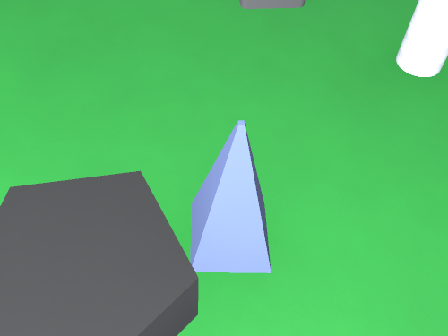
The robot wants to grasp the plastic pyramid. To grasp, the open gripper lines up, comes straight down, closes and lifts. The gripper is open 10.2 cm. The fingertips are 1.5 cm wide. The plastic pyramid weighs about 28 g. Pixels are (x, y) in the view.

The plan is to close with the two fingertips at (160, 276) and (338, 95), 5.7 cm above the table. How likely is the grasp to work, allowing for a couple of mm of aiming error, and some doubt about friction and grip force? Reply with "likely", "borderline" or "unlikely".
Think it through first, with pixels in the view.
Way in: clear.
The fingers overlap it by 1.1 cm from their tips.
They meet a corner or a slope.
That's too steep for friction to hold.
Answer: unlikely
